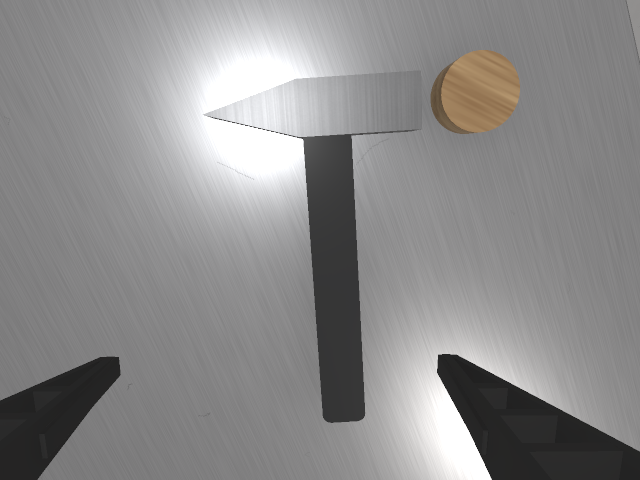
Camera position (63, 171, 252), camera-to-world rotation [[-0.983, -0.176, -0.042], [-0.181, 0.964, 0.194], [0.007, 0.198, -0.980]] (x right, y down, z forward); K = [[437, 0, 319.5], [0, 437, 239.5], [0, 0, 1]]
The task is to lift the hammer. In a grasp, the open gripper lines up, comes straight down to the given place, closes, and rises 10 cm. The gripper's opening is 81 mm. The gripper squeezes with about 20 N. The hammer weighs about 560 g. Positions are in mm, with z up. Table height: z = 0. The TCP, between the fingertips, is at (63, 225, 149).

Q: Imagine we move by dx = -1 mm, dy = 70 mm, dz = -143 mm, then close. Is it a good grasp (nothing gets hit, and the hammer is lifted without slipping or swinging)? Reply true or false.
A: false
